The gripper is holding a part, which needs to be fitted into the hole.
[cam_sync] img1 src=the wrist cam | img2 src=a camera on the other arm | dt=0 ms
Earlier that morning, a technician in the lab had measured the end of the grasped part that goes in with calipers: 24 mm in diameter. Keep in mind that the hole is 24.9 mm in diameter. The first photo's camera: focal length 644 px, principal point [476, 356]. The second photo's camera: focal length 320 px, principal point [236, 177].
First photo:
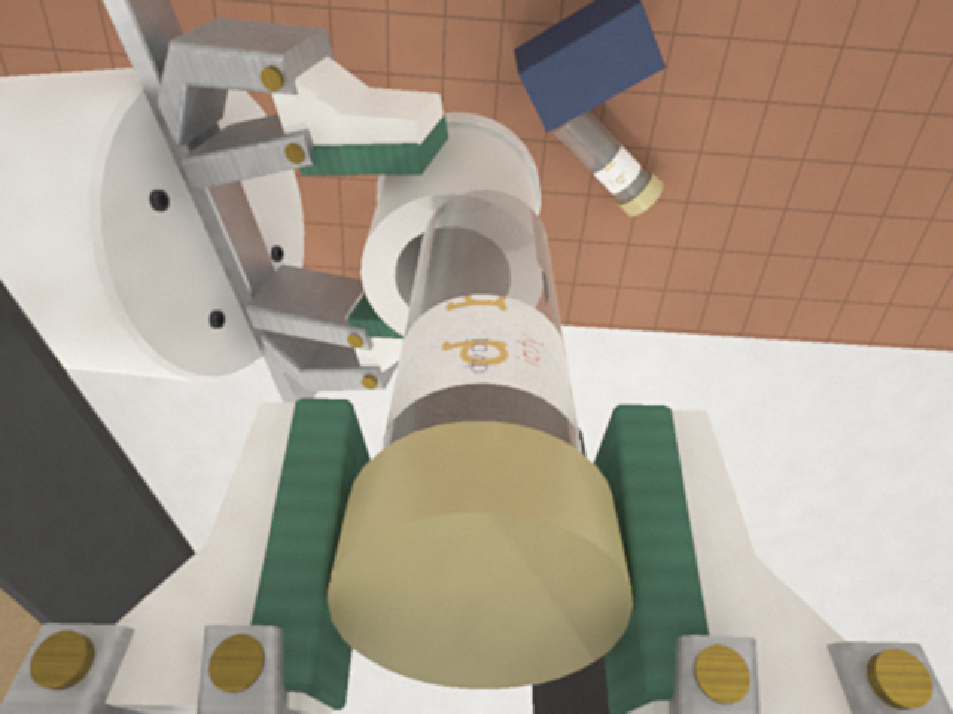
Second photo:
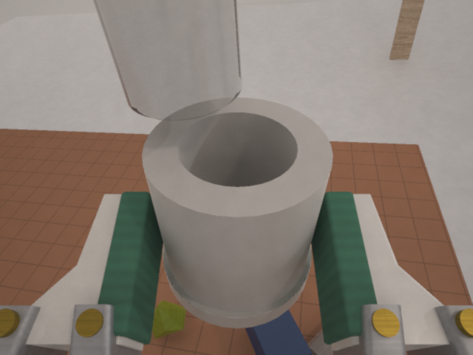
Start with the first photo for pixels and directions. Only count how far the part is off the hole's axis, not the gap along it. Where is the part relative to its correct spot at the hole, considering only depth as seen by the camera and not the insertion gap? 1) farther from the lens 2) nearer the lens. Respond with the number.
2
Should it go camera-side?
No.
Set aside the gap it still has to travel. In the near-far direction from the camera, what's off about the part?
It's too near the camera.
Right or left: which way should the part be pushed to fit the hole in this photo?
It should be pushed to the left.
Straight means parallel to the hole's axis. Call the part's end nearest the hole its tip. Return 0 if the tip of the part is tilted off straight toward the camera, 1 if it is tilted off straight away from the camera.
1
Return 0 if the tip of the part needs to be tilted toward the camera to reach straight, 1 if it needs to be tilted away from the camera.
0
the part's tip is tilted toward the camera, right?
no
